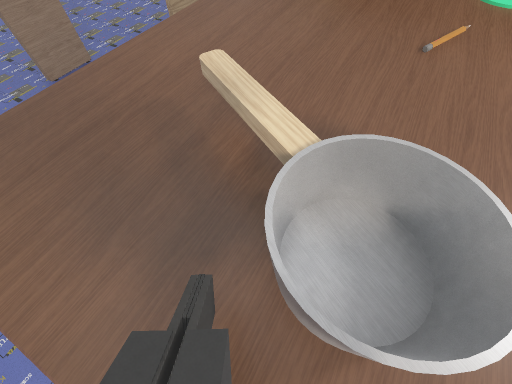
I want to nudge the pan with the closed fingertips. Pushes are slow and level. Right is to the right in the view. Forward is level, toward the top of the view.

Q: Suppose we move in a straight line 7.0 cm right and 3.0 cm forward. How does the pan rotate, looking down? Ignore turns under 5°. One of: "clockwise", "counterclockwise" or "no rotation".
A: no rotation

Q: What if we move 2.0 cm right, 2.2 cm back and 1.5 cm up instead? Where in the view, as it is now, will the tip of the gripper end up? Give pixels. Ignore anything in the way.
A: (240, 344)

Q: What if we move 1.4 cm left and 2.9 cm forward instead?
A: (184, 237)

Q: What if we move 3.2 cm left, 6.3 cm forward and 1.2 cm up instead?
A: (158, 175)

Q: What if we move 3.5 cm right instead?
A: (276, 292)

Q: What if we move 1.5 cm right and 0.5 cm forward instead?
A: (234, 281)

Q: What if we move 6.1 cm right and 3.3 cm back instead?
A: (345, 378)

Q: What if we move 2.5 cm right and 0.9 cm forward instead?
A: (256, 273)
